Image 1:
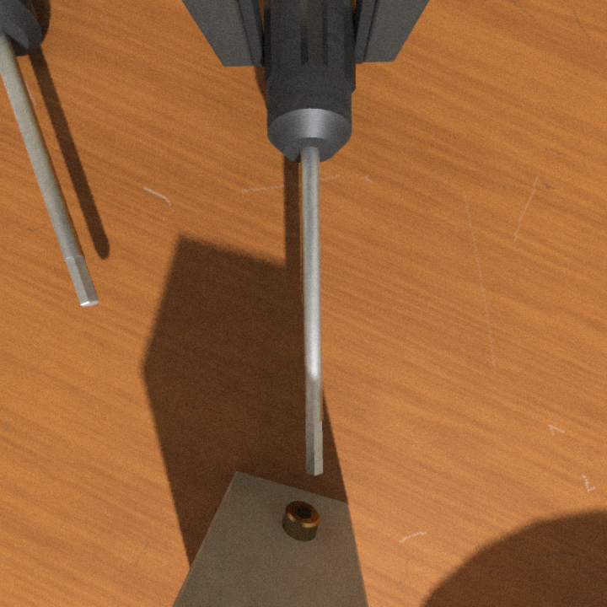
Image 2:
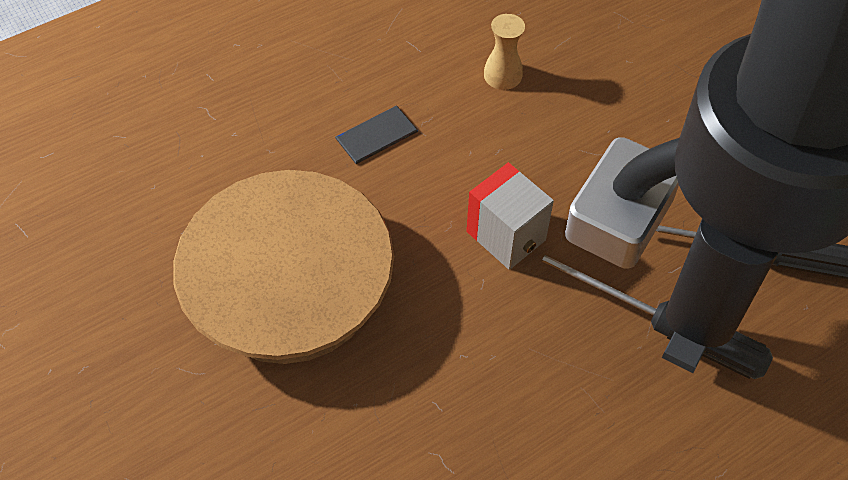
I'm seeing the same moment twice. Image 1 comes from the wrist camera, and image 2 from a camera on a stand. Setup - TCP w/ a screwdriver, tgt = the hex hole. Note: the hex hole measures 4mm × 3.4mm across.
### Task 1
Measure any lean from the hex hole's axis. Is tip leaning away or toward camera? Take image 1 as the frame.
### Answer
away
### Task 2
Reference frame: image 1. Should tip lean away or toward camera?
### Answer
toward
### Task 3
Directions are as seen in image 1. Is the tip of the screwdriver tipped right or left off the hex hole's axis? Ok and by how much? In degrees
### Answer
right, 16.1°
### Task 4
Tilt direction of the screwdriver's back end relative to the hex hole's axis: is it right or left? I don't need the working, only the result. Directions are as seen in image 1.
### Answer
left
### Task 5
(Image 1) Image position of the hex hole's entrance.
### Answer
(303, 511)
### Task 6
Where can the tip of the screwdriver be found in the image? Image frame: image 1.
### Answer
(314, 471)
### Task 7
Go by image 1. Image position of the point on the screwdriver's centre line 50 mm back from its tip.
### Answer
(310, 208)
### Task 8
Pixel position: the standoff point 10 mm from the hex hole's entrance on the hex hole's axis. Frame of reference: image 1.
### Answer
(317, 460)
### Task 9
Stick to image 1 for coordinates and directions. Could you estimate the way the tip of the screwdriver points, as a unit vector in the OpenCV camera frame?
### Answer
[0.02, 1.00, 0.00]
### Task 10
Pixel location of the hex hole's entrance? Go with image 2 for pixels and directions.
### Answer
(531, 248)
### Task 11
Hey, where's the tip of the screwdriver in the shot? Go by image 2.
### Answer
(543, 258)
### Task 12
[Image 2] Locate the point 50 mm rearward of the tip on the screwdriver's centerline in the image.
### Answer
(635, 302)
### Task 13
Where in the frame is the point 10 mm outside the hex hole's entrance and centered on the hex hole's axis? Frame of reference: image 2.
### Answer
(546, 260)
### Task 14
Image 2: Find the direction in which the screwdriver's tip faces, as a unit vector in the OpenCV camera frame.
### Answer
[-0.85, -0.42, 0.30]
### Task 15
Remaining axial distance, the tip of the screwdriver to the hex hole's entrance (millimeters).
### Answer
7.9 mm
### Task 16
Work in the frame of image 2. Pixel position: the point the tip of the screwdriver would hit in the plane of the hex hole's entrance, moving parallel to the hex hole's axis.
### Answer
(531, 248)
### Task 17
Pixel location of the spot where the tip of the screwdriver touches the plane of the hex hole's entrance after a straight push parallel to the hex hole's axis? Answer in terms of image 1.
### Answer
(303, 512)
